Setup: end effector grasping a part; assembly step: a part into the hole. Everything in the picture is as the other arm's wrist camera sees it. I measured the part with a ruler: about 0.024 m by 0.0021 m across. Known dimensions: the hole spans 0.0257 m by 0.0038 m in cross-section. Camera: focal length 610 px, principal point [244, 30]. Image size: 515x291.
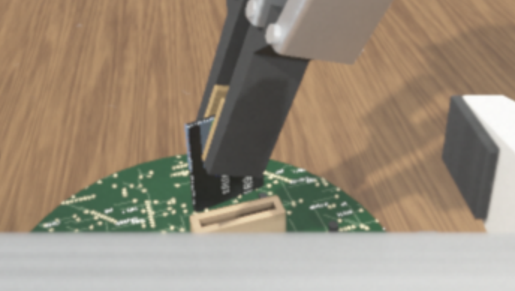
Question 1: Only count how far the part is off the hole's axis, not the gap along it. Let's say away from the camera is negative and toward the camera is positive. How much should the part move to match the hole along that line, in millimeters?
-4.2 mm

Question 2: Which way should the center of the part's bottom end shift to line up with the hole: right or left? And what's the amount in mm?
right, 2.5 mm

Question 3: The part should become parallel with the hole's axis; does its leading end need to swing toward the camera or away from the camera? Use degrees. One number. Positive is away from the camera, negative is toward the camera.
0

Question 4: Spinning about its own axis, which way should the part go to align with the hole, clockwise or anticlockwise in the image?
It should go clockwise.

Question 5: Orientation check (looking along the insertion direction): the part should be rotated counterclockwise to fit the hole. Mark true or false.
False

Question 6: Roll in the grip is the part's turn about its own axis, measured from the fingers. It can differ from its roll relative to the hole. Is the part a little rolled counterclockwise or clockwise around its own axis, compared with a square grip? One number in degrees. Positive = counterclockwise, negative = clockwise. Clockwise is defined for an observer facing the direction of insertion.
10
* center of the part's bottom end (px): [229, 198]
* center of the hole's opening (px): [237, 214]
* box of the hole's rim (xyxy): [198, 201, 276, 227]
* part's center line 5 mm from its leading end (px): [228, 185]
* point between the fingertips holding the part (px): [226, 154]
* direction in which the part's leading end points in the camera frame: [0.04, 0.89, 0.45]
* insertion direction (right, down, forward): [0.02, 0.89, 0.46]
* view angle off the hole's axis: 46 degrees
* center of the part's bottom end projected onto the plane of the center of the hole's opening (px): [230, 224]
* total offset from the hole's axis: 4.9 mm
